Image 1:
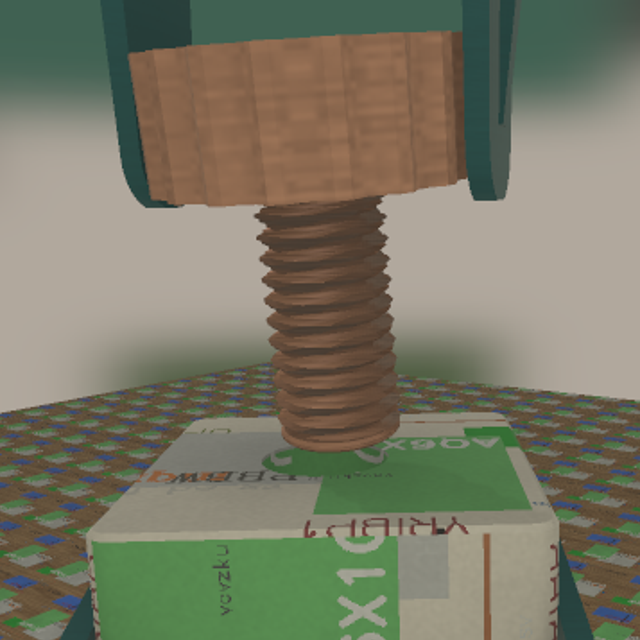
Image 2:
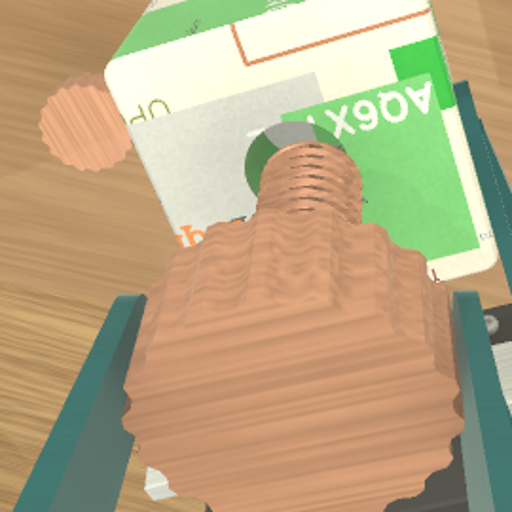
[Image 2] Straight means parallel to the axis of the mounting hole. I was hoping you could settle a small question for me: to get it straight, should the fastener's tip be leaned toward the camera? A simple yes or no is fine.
No
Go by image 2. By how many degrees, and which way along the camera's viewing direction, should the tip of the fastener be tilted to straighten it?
8° away from the camera
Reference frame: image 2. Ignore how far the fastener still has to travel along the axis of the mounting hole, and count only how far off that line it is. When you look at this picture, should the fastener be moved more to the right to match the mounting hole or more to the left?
left
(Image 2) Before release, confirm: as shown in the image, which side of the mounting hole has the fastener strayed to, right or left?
Right
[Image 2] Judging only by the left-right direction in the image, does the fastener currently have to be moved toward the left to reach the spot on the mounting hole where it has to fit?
Yes
